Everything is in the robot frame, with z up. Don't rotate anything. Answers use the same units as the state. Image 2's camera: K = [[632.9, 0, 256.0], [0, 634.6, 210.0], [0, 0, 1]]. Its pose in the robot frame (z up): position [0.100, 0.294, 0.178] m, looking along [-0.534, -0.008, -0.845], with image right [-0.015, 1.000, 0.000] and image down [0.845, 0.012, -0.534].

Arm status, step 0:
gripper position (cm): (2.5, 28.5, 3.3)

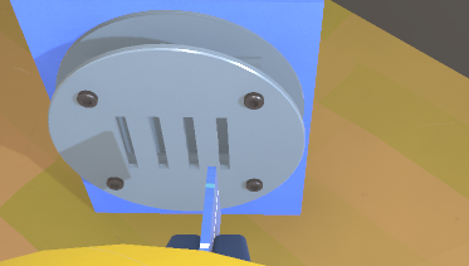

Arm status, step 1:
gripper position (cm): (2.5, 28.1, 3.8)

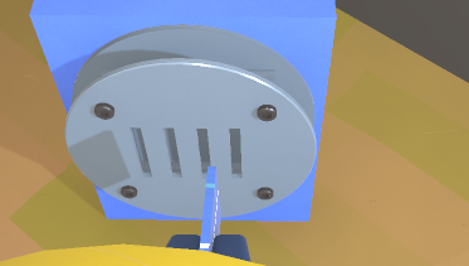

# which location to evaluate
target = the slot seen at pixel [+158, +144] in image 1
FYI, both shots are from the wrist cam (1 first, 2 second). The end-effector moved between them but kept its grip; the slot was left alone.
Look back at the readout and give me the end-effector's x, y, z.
(2.5, 28.1, 3.8)
